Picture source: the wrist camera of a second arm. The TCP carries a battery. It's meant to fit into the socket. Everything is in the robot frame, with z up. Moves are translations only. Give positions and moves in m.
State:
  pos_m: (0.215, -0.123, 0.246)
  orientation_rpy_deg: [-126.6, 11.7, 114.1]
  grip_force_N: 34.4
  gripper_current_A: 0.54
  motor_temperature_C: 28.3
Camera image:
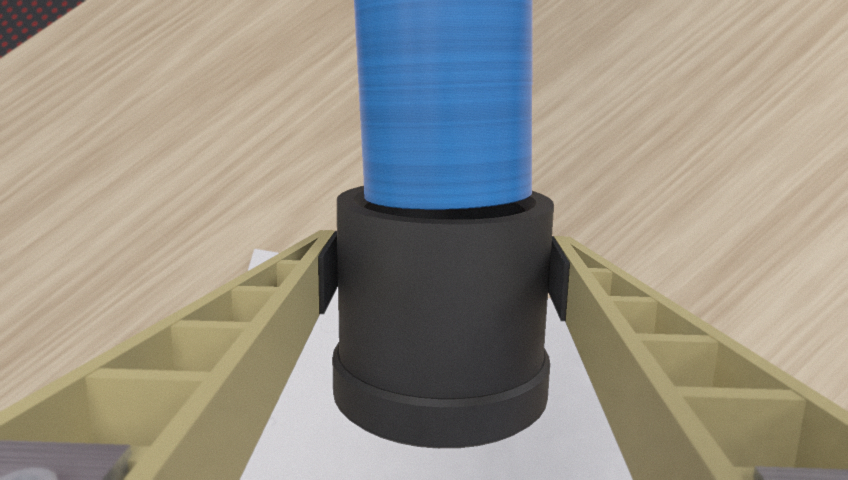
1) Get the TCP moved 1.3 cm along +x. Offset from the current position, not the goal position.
(0.013, 0.000, 0.000)
